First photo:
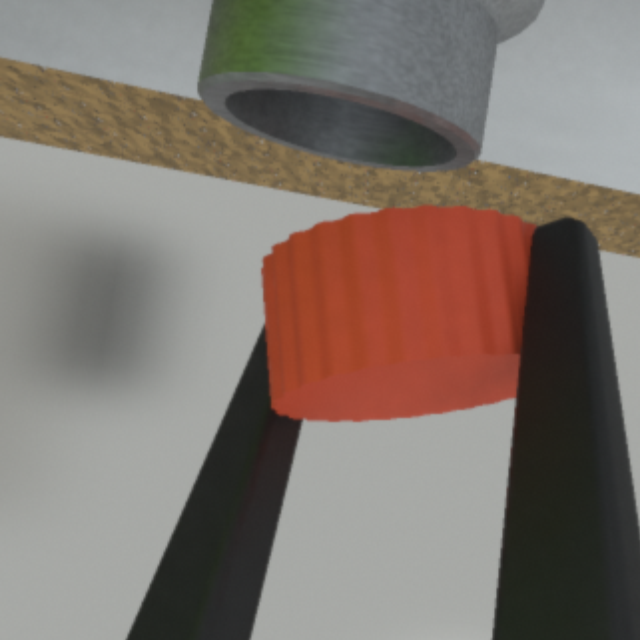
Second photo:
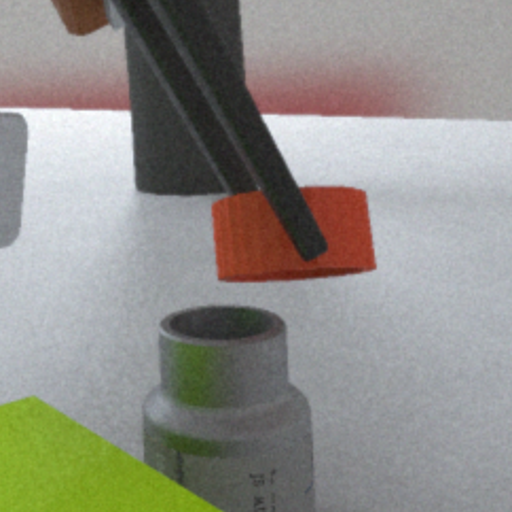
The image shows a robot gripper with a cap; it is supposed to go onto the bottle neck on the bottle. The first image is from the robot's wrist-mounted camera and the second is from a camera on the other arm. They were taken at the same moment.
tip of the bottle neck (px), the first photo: [345, 132]
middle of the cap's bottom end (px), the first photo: [411, 262]
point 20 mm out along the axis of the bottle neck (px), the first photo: [313, 329]
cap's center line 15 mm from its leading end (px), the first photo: [426, 386]
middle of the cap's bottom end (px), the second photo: [296, 274]
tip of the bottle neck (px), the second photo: [221, 322]
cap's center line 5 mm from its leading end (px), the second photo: [293, 250]
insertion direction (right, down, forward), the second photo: [0.05, 1.00, 0.03]
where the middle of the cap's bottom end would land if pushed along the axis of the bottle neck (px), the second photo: [298, 322]
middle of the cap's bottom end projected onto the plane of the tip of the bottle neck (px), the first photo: [424, 178]
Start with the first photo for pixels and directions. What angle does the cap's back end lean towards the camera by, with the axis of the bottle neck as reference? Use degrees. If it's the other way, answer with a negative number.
14
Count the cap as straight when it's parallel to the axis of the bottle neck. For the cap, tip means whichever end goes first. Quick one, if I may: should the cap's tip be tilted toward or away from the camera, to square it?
Toward
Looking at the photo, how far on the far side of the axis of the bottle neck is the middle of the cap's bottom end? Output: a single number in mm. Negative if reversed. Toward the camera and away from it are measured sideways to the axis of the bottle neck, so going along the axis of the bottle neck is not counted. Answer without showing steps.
13
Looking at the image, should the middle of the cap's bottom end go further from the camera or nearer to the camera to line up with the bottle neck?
nearer
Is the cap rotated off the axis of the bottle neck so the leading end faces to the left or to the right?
left
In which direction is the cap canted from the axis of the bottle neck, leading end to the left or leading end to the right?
left
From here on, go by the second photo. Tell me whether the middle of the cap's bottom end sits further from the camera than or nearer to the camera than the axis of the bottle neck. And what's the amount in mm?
0 mm
